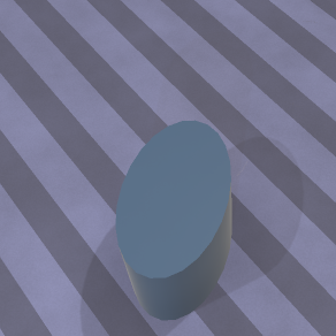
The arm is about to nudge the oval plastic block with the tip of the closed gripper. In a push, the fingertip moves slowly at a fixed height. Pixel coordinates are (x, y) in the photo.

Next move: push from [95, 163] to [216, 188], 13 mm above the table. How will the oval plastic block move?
It slides, and turns clockwise by about 40° (seen from above).
